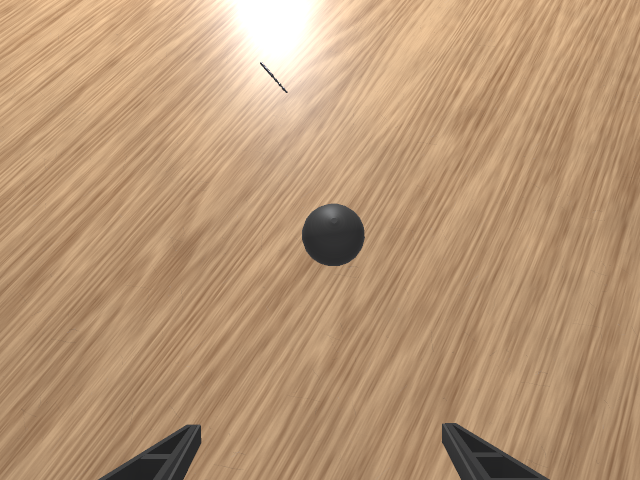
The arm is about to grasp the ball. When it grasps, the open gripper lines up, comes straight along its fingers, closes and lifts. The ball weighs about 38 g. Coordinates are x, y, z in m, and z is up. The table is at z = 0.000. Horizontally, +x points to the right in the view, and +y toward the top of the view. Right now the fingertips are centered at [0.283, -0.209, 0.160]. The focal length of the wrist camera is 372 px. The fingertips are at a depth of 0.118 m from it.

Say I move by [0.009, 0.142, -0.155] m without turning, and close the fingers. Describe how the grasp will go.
It's held firmly, and lifts cleanly.

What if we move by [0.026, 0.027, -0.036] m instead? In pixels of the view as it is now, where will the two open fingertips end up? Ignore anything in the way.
[293, 359] and [468, 358]

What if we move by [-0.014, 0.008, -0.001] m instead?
[161, 406] and [393, 405]

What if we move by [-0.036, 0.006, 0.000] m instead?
[92, 411] and [327, 410]

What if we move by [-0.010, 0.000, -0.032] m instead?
[200, 428] and [393, 427]
